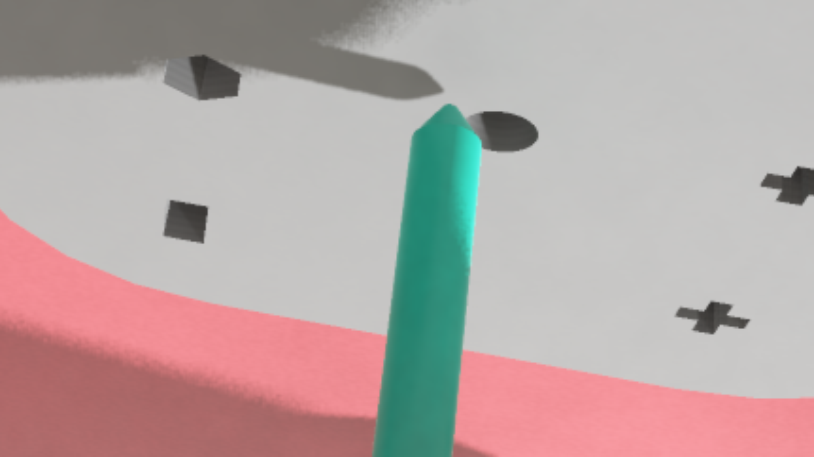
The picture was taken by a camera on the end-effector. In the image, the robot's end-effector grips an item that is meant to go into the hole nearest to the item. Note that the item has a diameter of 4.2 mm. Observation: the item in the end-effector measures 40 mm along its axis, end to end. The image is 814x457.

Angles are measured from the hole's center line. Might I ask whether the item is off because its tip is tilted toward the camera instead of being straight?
No

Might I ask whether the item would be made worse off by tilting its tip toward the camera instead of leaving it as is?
No

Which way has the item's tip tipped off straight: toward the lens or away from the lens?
Away from the lens, by 3°.

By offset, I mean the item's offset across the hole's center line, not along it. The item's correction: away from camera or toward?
Away from the camera.

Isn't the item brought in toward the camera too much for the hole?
Yes

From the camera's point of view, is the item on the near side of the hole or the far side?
The near side.

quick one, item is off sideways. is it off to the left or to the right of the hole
to the left

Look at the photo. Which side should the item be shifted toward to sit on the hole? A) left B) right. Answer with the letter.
B
